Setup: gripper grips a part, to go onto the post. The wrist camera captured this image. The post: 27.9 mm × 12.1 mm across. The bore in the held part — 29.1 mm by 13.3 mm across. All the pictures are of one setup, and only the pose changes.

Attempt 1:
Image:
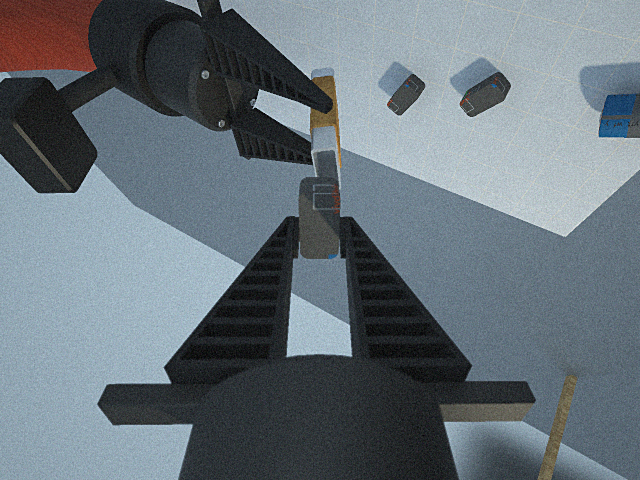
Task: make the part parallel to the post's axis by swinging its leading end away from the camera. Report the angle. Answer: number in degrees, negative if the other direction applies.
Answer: -17

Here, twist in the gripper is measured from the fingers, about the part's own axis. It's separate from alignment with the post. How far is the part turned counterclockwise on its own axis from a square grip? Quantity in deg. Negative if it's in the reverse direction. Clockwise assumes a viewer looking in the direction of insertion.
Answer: 0

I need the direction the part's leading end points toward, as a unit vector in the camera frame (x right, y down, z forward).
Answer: [-0.02, -0.55, 0.83]

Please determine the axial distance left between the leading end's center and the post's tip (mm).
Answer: 30.8 mm

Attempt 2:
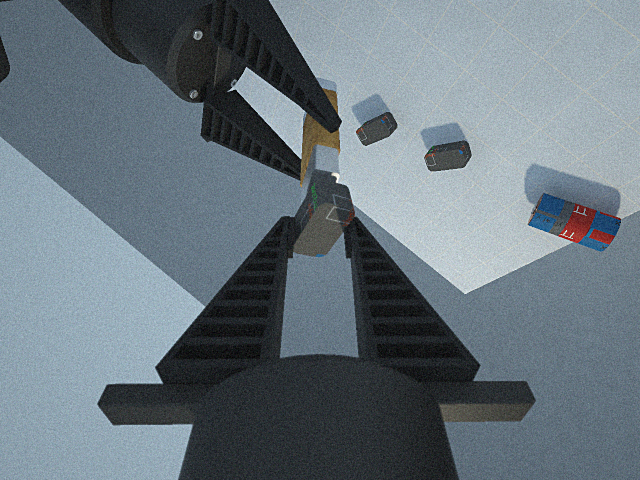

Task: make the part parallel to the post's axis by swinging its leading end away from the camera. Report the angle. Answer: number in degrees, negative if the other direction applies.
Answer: 0

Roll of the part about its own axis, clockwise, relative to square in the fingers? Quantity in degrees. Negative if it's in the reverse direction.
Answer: 25

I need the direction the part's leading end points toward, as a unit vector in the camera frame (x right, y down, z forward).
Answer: [-0.13, -0.77, 0.62]

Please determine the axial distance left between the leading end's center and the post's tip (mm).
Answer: 11.7 mm

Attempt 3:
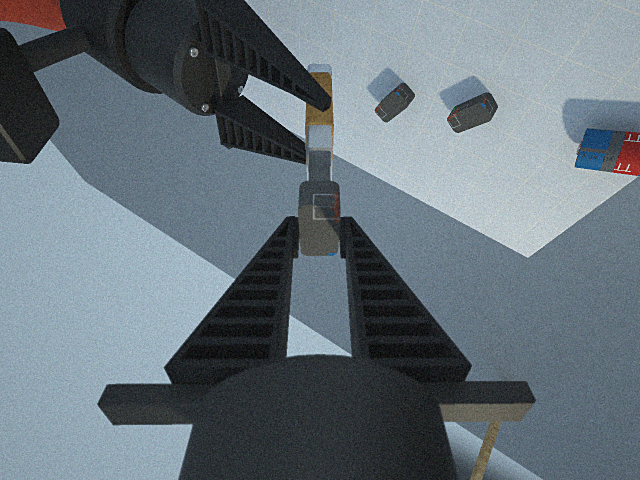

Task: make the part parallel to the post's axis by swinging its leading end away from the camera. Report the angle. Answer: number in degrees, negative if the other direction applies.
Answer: 0

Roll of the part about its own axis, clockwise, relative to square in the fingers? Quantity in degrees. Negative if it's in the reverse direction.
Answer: 0

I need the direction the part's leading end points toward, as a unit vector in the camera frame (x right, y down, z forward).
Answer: [-0.01, -0.77, 0.63]

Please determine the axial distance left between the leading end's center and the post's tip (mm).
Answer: 24.4 mm
